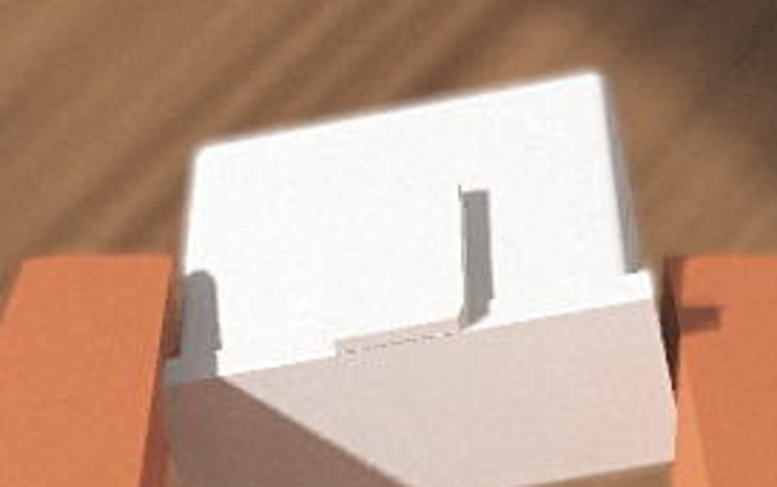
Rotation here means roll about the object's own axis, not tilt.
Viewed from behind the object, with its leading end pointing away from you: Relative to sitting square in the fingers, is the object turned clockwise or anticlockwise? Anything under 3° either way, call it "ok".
anticlockwise
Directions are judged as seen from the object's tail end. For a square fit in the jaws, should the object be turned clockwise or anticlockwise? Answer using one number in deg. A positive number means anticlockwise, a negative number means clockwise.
-13
